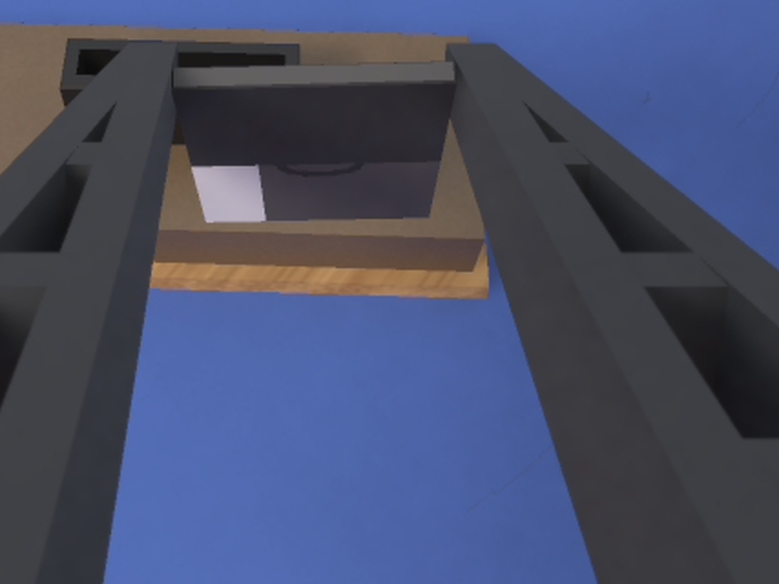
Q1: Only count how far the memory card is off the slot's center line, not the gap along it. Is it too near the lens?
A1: Yes
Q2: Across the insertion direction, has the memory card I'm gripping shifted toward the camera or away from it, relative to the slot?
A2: It has shifted toward the camera.
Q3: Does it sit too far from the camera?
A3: No.
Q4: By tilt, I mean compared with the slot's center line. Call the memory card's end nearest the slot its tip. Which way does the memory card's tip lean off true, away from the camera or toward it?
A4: Away
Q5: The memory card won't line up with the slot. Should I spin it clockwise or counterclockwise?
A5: Spin it 2° clockwise.
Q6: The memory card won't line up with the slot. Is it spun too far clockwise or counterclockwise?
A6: It's spun 2° too far counterclockwise.
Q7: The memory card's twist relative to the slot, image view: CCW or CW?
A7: CCW
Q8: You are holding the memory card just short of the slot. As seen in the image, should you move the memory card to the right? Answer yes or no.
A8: No
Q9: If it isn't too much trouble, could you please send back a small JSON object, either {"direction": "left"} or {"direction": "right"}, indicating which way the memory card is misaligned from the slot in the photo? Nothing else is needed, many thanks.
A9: {"direction": "right"}
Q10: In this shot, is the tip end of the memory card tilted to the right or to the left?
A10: It's tilted to the right.
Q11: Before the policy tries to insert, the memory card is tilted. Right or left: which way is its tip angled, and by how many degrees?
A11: Right, 3 degrees
